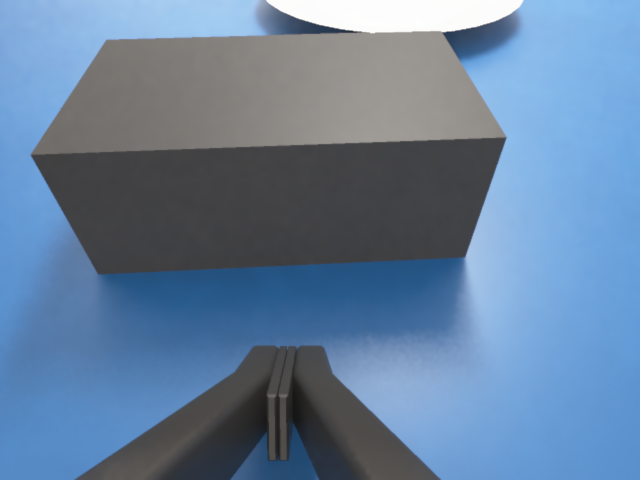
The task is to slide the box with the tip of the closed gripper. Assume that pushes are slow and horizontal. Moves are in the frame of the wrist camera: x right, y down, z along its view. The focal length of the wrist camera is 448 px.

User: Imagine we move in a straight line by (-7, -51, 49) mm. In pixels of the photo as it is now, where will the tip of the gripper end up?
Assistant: (280, 209)

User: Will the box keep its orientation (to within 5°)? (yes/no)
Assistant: yes
